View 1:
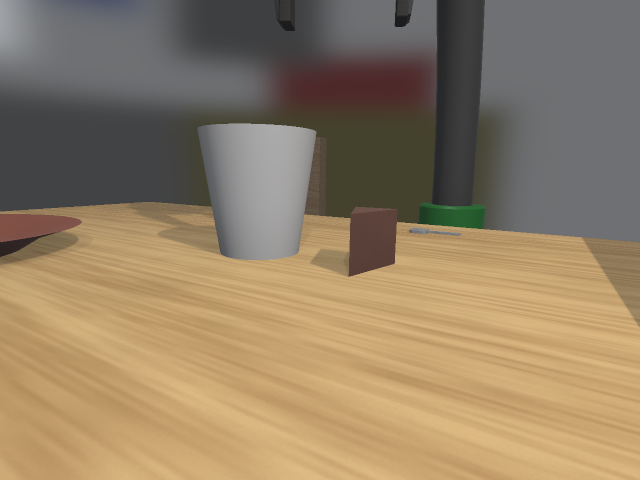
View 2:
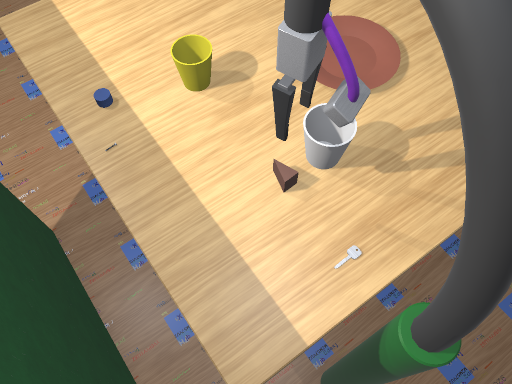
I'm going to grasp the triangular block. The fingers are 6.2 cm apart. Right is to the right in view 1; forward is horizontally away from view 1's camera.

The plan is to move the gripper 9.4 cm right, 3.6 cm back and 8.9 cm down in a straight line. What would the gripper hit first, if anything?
Nothing
